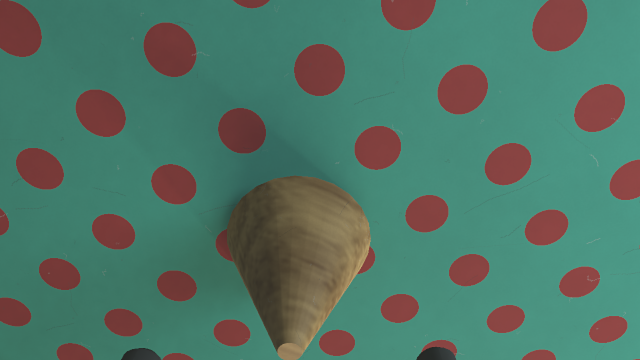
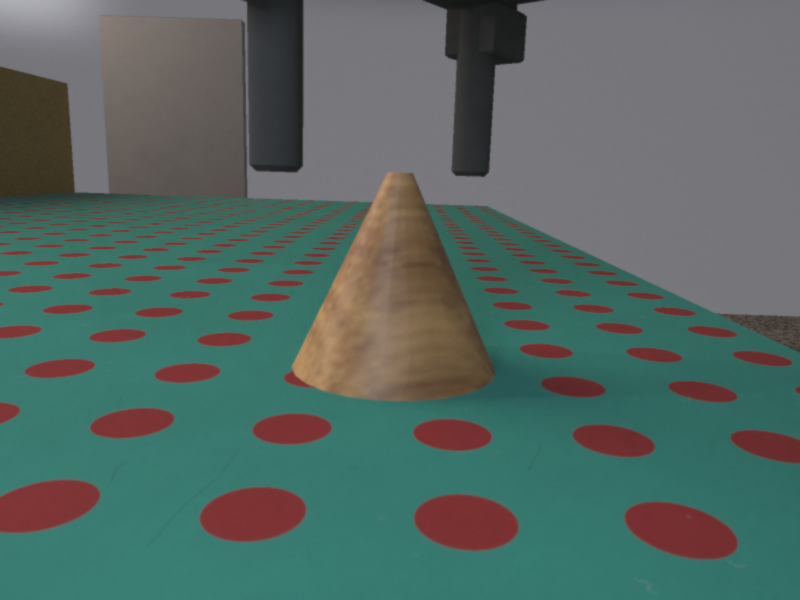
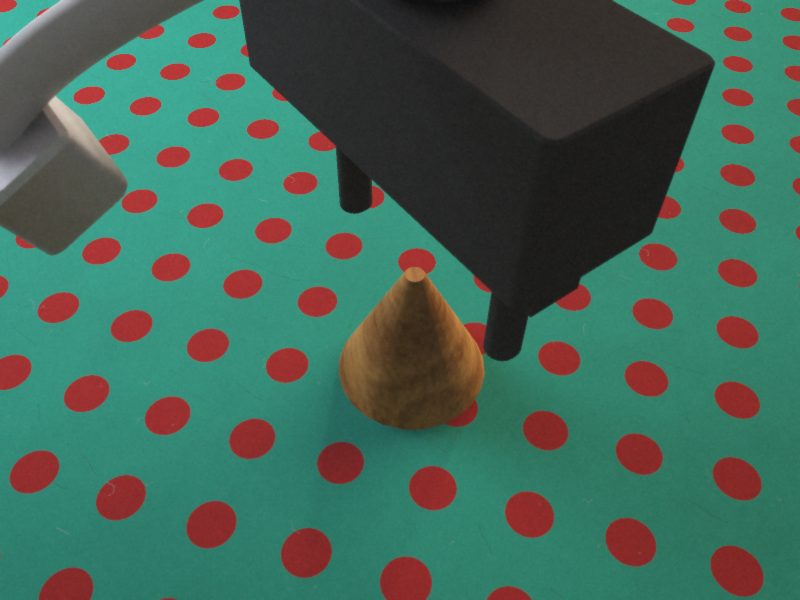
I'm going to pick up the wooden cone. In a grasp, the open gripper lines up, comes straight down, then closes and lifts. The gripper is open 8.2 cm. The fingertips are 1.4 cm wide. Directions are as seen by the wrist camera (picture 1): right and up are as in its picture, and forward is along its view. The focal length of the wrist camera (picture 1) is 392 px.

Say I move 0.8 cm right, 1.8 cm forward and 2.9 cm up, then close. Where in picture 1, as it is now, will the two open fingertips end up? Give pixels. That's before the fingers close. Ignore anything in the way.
(205, 261) and (424, 260)

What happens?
It slips out as the fingers close.
